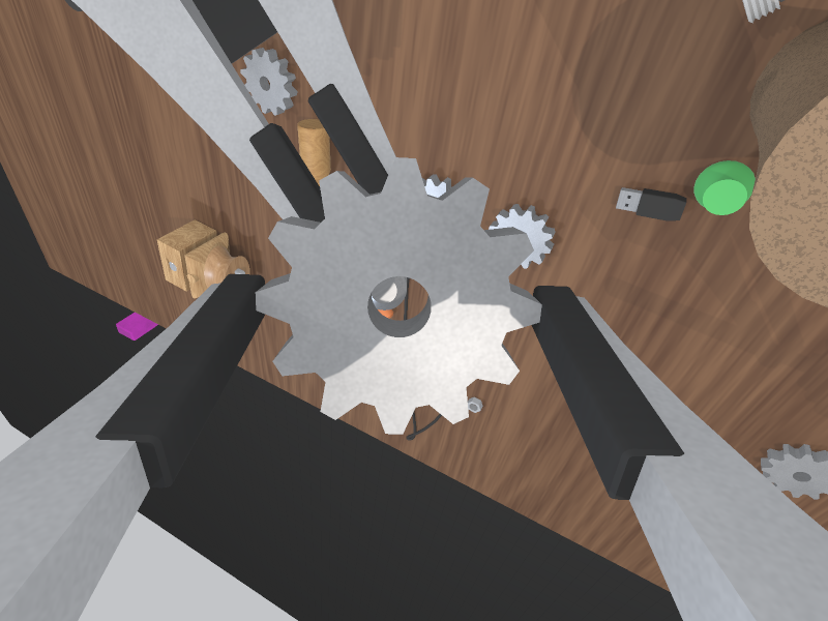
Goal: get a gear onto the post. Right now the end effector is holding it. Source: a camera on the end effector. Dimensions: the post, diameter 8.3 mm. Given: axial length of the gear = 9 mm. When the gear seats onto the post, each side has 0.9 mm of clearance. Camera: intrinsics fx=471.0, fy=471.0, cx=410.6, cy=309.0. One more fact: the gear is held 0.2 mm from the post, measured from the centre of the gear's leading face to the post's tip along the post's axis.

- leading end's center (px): x=399, y=293
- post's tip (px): x=383, y=290
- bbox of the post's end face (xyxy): [370, 277, 396, 303]
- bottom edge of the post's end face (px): x=383, y=303
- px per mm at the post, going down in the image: 5.4
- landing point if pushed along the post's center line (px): x=399, y=293
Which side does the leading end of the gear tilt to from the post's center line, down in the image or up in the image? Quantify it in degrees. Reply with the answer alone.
0°
